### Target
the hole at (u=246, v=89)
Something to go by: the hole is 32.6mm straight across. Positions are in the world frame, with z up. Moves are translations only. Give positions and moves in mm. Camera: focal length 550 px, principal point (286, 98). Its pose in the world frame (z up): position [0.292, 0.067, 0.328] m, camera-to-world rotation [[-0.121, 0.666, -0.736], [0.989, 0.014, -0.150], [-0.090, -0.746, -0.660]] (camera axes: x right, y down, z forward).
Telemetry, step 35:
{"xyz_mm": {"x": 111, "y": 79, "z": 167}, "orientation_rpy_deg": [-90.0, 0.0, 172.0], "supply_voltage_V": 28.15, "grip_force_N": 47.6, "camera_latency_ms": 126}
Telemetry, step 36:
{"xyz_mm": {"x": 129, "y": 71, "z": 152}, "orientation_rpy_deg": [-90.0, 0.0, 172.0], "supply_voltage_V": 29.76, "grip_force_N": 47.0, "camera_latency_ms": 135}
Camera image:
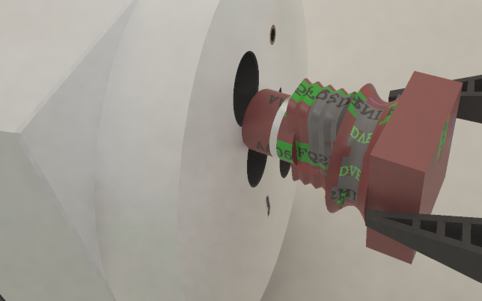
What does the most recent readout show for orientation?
[-90.0, 0.0, 172.0]
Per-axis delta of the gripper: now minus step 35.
{"x": 18, "y": -8, "z": -15}
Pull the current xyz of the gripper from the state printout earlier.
{"x": 129, "y": 71, "z": 152}
